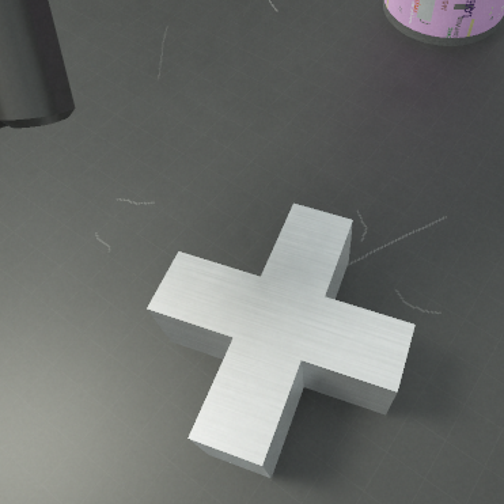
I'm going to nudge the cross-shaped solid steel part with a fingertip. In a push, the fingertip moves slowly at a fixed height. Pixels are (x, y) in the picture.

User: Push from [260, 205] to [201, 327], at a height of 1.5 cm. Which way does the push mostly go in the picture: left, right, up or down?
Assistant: down

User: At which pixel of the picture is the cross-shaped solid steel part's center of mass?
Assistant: [282, 333]

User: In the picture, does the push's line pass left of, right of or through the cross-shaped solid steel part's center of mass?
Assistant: Left of it

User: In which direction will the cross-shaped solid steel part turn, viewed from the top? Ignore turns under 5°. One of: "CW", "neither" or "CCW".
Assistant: CCW
